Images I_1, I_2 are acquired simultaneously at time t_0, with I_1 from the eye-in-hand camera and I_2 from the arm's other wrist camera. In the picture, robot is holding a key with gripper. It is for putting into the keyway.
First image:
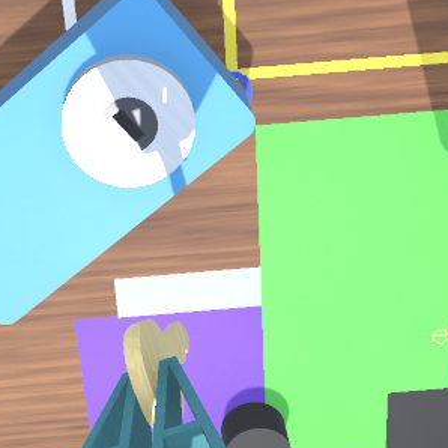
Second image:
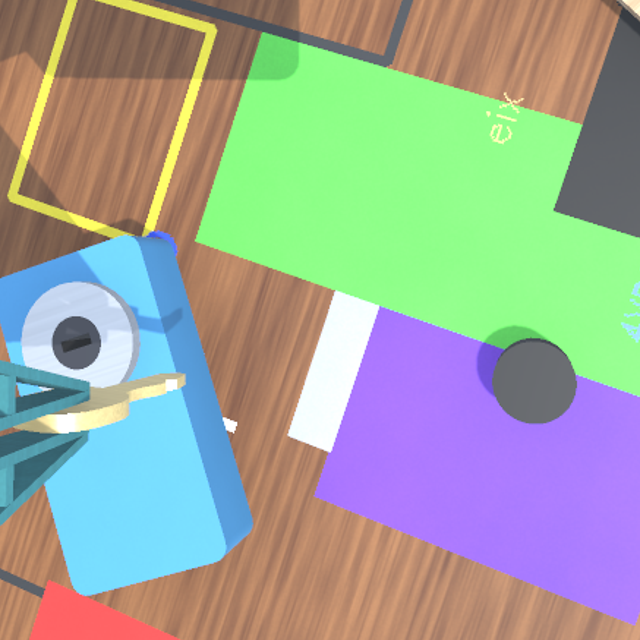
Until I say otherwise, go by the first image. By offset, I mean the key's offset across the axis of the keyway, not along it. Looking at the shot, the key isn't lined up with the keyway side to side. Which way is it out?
Right

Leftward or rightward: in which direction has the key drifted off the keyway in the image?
Rightward

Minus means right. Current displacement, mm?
-10 mm

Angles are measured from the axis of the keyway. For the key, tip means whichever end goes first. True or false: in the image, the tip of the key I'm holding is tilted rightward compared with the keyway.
True

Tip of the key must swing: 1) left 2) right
1

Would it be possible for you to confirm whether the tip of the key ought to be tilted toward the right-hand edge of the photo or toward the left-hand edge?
It ought to be tilted toward the left-hand edge.

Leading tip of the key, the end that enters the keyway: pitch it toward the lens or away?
Toward the lens

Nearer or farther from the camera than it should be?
farther

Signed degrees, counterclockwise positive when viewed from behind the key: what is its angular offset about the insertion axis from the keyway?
-19

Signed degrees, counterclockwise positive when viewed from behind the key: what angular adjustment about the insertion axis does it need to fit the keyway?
+19

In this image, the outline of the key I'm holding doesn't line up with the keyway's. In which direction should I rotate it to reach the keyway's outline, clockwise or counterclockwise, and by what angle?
Counterclockwise, 19°.
